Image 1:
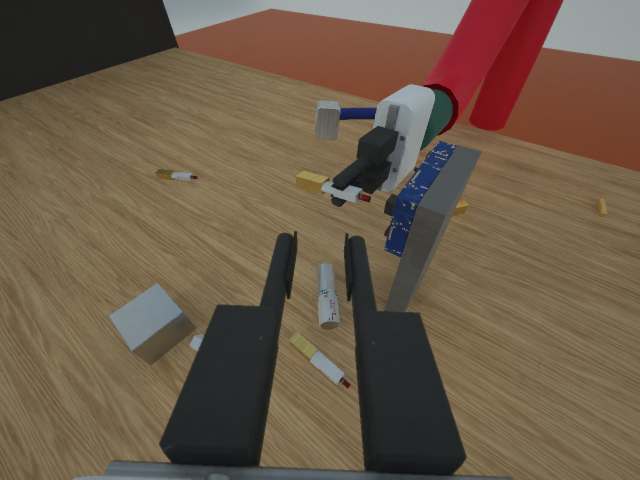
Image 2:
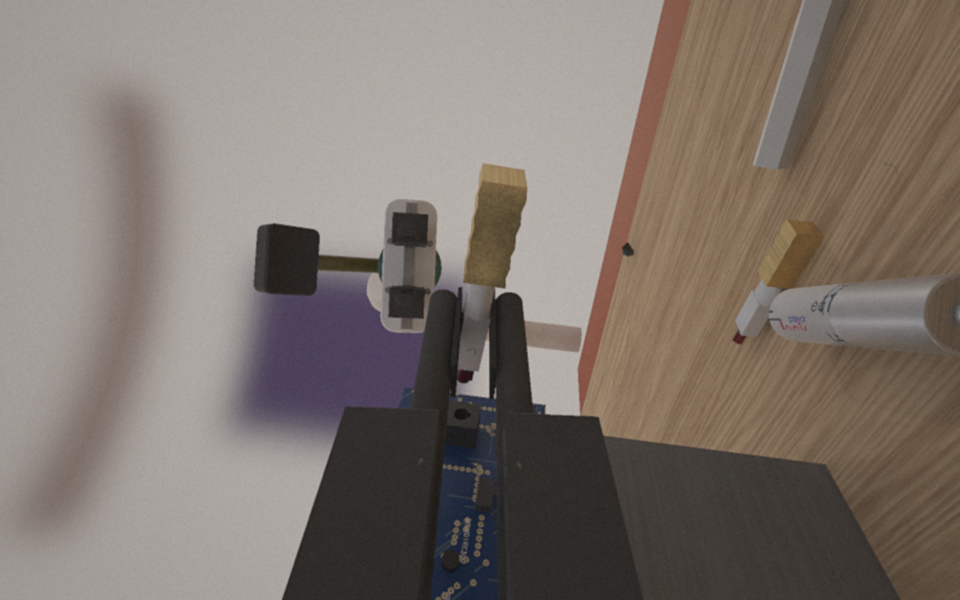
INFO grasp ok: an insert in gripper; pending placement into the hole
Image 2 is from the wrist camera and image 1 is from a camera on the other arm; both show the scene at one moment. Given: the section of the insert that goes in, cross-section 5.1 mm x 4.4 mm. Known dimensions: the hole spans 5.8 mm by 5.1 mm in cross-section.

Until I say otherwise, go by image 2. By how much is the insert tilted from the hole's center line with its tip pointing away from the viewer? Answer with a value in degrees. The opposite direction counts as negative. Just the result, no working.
1

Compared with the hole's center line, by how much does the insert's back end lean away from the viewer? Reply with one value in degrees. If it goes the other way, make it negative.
-1

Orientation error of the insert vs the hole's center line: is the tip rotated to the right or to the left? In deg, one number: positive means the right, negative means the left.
-7

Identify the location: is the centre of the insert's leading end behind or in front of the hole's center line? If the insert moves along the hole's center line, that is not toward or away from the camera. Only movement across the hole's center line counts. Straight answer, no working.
behind

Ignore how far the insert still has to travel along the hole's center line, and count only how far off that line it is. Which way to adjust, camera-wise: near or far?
Near.

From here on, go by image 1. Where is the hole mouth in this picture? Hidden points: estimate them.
[387, 203]

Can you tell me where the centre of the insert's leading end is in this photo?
[369, 199]

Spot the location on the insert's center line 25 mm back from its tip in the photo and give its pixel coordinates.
[342, 191]

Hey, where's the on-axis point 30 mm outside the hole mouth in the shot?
[353, 189]

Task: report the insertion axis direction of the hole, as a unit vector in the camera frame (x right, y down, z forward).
[0.82, 0.41, -0.38]

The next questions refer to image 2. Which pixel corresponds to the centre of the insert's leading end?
[463, 378]

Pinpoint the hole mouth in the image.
[461, 414]

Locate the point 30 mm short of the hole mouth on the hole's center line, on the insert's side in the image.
[462, 347]

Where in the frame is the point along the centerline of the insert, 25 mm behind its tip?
[475, 319]

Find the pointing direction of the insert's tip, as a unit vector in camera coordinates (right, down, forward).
[-0.15, 0.79, 0.59]

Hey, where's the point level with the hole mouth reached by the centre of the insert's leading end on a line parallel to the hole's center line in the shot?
[462, 407]

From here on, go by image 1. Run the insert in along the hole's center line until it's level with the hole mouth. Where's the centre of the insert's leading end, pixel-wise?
[386, 205]

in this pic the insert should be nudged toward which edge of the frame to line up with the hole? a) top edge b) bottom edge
a

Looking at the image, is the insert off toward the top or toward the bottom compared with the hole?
It's off toward the bottom of the image.
